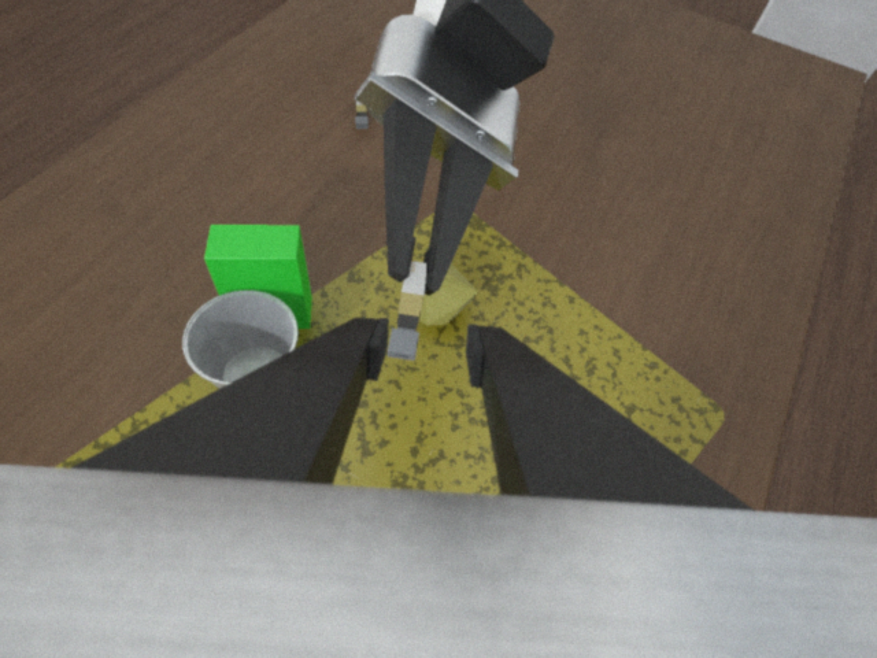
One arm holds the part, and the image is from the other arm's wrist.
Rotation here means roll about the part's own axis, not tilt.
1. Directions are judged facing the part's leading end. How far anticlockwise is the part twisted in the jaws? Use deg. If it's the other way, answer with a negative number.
32

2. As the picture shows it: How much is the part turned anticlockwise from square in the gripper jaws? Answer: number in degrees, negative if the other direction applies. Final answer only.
32

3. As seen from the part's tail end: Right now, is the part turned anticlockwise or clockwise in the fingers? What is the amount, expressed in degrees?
clockwise, 32 deg

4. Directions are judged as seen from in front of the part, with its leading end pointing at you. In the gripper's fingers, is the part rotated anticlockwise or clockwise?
anticlockwise

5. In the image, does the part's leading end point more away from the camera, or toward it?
toward
